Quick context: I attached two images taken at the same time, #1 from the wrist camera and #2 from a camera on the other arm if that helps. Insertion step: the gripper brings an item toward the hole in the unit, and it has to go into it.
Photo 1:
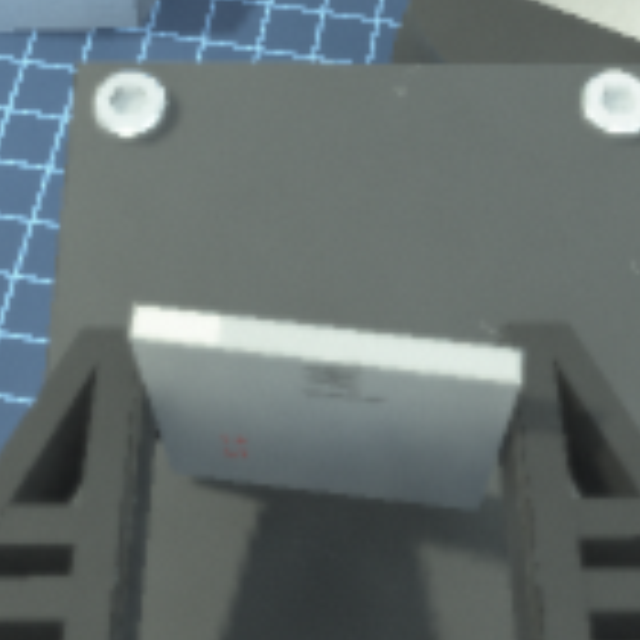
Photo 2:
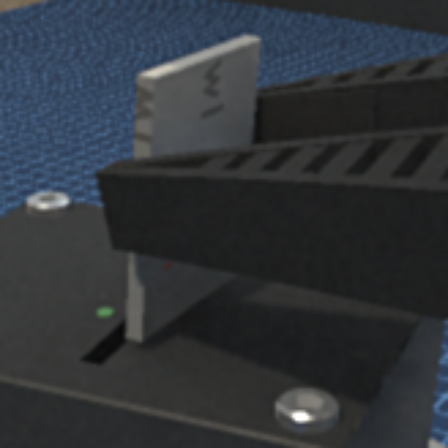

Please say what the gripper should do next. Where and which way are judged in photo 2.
Swing the item's top 3° left and 2° to the far side, pivoting on its lower end. Twist it 8° counterclockwise, as seen from its top. Shift the item 6 mm left and 1 mm to the near side. Then guide it straight in.

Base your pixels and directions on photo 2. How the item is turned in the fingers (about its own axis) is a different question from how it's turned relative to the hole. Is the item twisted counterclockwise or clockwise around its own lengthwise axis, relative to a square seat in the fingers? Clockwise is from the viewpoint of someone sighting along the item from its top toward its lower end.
clockwise
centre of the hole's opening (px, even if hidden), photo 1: (282, 422)
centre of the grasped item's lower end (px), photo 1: (326, 479)
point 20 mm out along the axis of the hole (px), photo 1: (278, 324)
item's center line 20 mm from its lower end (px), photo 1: (326, 402)
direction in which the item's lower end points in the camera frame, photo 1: [-0.02, 0.52, 0.86]
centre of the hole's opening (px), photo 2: (136, 320)
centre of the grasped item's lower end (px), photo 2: (186, 303)
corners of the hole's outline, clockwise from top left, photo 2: (79, 360), (166, 281), (186, 285), (101, 365)
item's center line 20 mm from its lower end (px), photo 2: (196, 152)
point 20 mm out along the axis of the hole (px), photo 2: (135, 167)
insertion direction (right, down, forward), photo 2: [-0.01, 0.82, 0.57]
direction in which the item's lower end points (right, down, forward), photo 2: [-0.06, 0.80, 0.59]
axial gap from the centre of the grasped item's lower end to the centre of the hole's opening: 2 mm
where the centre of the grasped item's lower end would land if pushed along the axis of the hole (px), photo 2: (186, 316)
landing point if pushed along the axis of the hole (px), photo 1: (326, 486)

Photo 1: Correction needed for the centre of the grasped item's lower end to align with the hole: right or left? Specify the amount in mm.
left, 4 mm

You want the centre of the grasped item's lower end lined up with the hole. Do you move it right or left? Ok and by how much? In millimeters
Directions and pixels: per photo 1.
left, 4 mm
